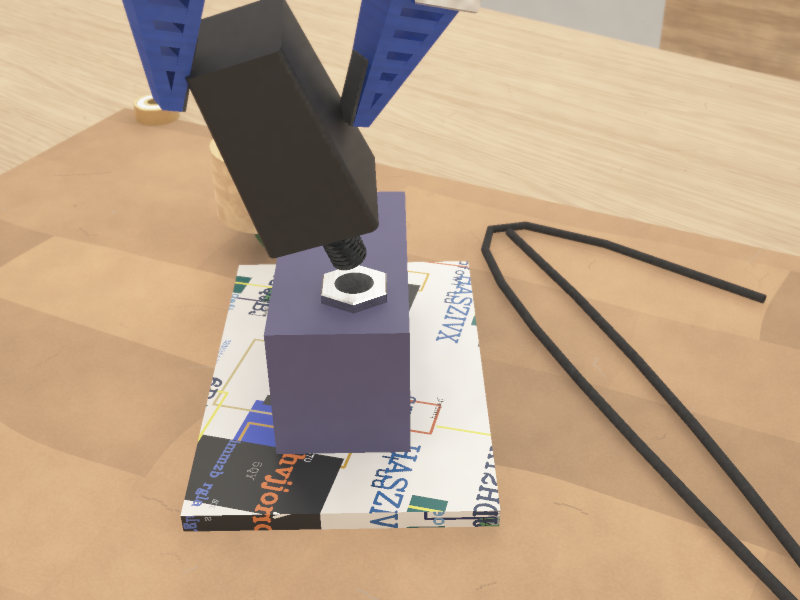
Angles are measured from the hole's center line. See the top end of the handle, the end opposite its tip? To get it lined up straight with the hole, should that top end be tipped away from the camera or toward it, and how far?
Away from the camera, 14 degrees.
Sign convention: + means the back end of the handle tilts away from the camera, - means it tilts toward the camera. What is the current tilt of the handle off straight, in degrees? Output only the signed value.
-14
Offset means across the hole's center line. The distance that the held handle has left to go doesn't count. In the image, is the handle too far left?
Yes
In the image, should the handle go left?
No
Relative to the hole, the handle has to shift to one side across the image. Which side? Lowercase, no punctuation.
right
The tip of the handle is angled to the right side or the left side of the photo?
It is angled to the right side.
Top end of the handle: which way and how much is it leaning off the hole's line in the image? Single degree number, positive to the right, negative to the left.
-18°
